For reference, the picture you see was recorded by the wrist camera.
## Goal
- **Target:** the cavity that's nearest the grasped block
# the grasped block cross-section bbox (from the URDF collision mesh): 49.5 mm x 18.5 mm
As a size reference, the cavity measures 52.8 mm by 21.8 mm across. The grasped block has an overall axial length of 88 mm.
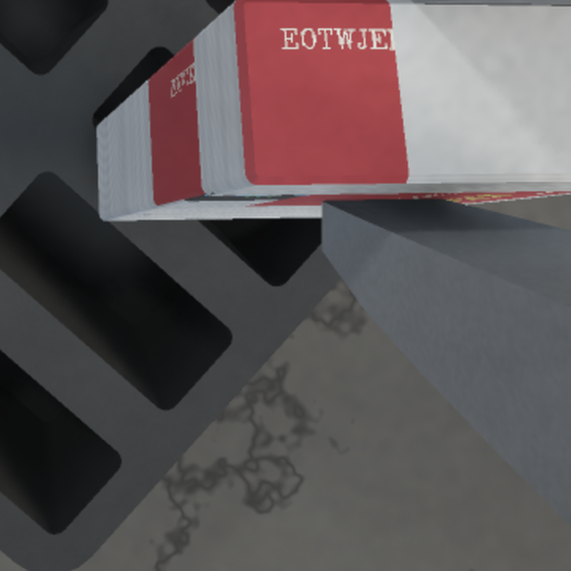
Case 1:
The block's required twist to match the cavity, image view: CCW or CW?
CW
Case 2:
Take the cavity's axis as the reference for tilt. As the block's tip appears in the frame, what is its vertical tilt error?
Tip tilted down
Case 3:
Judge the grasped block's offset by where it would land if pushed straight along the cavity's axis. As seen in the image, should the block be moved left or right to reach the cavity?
Right
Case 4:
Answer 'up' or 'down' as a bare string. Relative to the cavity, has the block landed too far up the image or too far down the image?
up
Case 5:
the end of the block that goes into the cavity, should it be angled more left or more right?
right
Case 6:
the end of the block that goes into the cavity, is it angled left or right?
left
